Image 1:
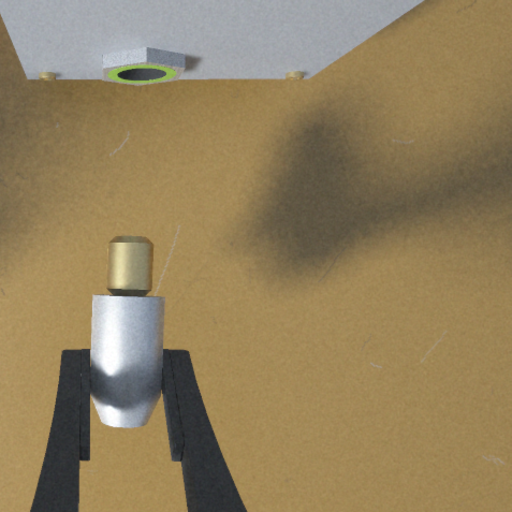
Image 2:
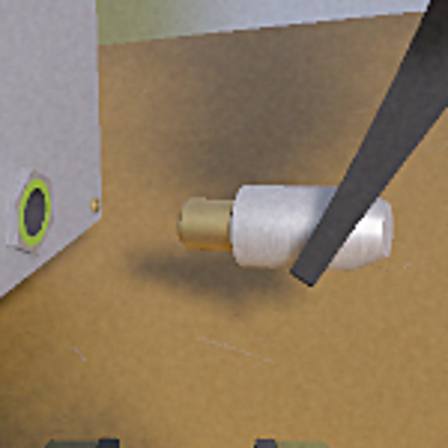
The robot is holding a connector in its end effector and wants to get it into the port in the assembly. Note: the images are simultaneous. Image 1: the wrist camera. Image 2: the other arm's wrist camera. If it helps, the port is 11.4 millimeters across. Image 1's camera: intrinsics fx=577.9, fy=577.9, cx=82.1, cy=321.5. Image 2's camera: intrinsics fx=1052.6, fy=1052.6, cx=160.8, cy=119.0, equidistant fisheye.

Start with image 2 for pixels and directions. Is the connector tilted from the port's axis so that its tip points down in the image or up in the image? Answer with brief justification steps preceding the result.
Tip at (183, 224)
30 mm back along its center line: (317, 228)
If it were straight, that would be at (319, 238)
The difference has a component of 10.2 px up in the image
At about 4.8 px/mm, that's 10.2 / 4.8 = 2.1 mm
Its rear end leans asin(2.1 / 30) = 4° that way, so its tip points down in the image
So: down
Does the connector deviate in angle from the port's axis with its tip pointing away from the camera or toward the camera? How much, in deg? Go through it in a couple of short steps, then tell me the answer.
If it were straight, the connector would be seen about 72° from end-on
It's seen about 68° from end-on
Its rear end leans 72 - 68 = 4° toward the camera, so its tip points away from the camera
So: away, 4°
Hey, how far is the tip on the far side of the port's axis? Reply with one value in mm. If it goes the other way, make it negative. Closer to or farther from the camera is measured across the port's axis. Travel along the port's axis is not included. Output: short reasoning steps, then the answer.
Image 2: tip at (183, 224), port at (35, 212)
Image 1: tip at (131, 237), port at (141, 74)
Let g be the gap along the axis, d the offset away from image 2's camera, and s the offset downward in image 2
s ≈ -1.3 mm
In image 2 it looks 32.2 mm out along the axis: 0.9 g + 0.44 d = 32.2
In image 1 it looks -1.9 mm across the axis (right is positive): 0.9 d - 0.44 s = -1.9
Solving: g = 37.1 mm, d = -2.7 mm
So: -2.7
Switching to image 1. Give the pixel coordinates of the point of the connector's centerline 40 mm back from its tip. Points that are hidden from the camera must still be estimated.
(124, 402)
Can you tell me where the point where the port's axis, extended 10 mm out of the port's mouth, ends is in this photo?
(141, 119)
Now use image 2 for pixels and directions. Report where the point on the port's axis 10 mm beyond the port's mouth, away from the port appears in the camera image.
(73, 217)
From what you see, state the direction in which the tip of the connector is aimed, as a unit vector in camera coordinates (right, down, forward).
[-0.92, 0.01, 0.39]
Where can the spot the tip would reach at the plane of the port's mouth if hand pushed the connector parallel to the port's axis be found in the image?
(30, 206)
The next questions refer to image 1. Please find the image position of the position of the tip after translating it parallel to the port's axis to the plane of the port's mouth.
(133, 72)
